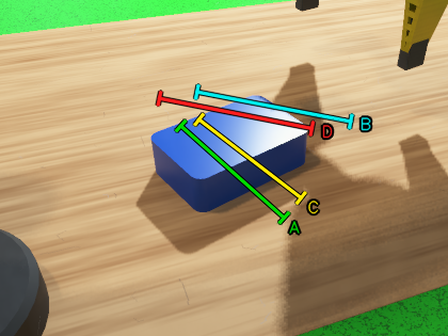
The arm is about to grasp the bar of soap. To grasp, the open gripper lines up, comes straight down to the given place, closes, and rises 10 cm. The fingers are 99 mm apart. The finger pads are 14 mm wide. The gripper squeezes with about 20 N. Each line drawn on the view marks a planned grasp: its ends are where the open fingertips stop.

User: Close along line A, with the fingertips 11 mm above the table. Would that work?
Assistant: Yes.
